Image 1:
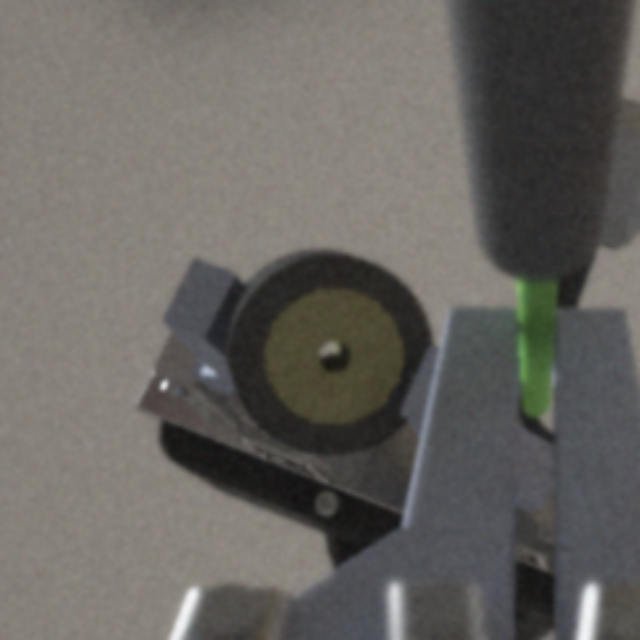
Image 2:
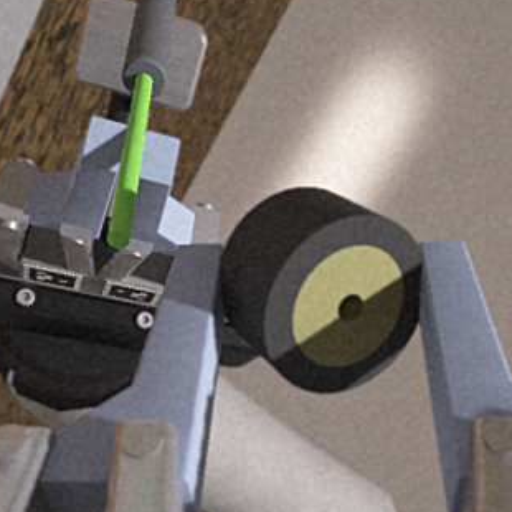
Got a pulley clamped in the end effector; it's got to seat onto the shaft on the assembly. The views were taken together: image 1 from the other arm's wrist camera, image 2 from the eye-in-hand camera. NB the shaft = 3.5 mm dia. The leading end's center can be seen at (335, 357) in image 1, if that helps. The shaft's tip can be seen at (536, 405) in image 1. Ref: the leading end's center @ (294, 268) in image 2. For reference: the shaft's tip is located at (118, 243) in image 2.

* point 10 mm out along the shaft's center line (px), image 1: (536, 422)
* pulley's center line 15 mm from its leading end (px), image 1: (321, 343)
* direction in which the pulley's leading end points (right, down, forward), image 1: [0.30, 0.15, -0.94]
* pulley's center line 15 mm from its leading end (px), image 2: (343, 303)
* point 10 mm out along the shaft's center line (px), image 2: (111, 283)
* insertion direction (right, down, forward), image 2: [-0.10, -0.65, 0.75]
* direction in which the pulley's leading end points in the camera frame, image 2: [-0.50, -0.35, 0.79]
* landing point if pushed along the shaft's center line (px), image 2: (291, 243)
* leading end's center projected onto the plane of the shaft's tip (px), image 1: (326, 343)

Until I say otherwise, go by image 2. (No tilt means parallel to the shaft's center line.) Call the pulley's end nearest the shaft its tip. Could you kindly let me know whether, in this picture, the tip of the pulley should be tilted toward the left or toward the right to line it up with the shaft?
The tip should be tilted toward the right.

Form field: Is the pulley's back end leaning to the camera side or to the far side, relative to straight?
The back end leans 19° to the camera side.

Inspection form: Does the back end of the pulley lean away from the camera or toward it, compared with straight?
The back end leans 19° toward the camera.

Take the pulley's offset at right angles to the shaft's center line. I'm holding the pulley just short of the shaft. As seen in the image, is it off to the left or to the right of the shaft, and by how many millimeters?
To the right, 28.1 mm

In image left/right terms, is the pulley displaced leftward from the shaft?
No

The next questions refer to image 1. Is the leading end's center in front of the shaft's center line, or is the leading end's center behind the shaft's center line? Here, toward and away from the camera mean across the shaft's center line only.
behind
